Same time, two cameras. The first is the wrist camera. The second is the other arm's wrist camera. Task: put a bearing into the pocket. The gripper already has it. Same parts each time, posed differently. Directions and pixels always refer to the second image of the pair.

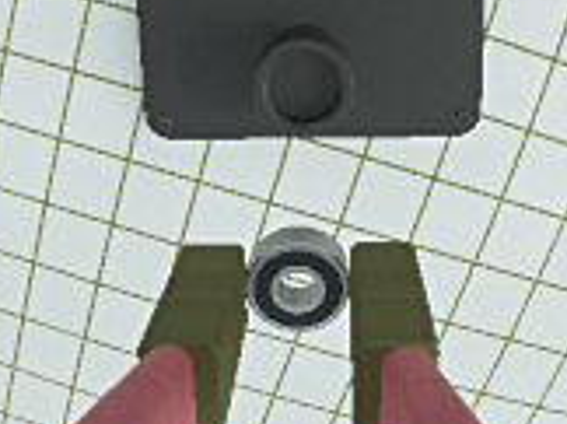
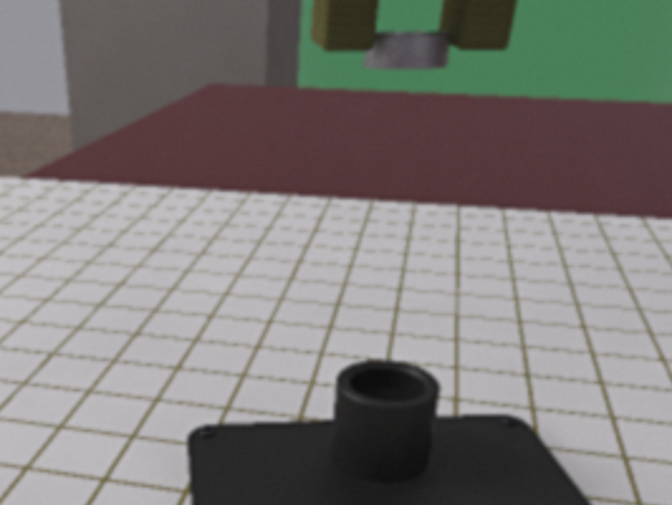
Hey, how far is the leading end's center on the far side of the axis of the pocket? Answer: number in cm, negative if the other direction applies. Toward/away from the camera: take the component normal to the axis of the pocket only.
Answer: 1.39

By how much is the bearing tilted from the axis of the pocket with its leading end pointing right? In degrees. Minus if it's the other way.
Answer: 1

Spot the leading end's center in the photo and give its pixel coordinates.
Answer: [405, 66]

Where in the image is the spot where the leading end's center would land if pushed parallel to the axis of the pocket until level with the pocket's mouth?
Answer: [373, 354]

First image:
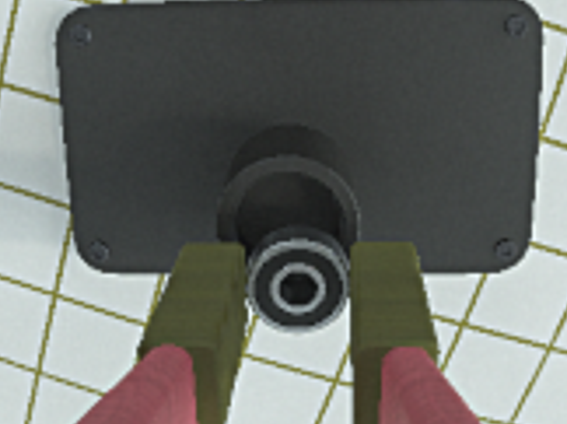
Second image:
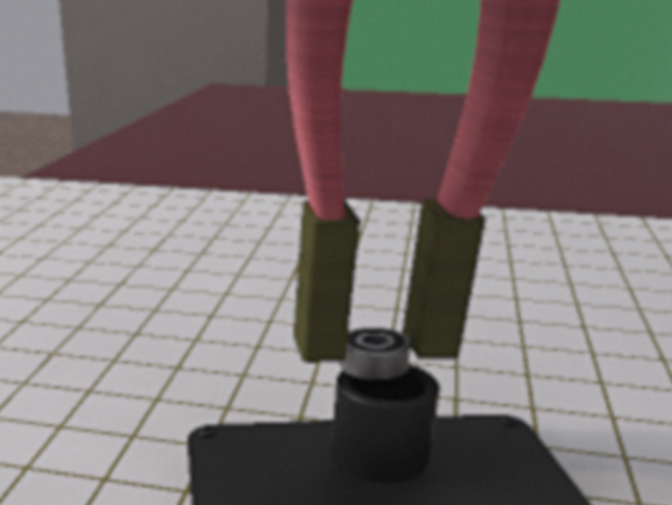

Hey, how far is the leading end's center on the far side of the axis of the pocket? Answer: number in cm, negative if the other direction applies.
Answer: 0.70

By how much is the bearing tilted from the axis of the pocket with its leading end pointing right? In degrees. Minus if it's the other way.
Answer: 2

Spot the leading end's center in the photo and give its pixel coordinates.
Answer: [373, 363]

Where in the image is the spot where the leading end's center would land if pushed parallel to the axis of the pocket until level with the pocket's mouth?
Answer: [373, 366]

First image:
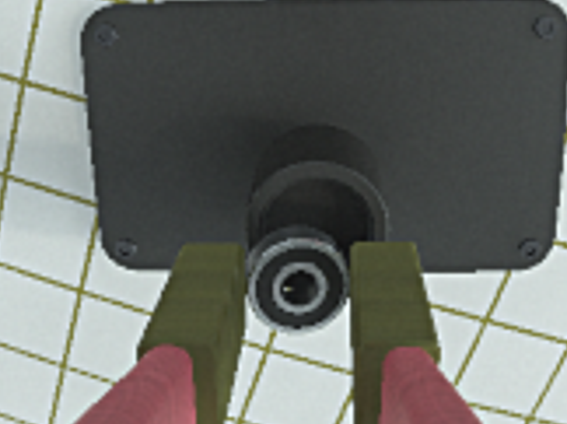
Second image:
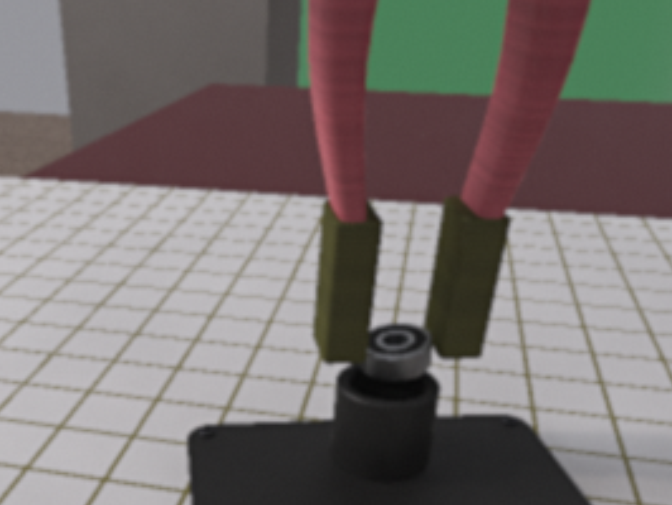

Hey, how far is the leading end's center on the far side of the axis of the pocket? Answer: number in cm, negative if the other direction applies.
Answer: 0.78

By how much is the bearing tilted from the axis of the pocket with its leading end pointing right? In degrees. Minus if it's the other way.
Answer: 8

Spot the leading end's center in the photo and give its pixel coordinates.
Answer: [396, 361]

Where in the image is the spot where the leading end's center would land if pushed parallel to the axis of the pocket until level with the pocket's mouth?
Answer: [395, 367]
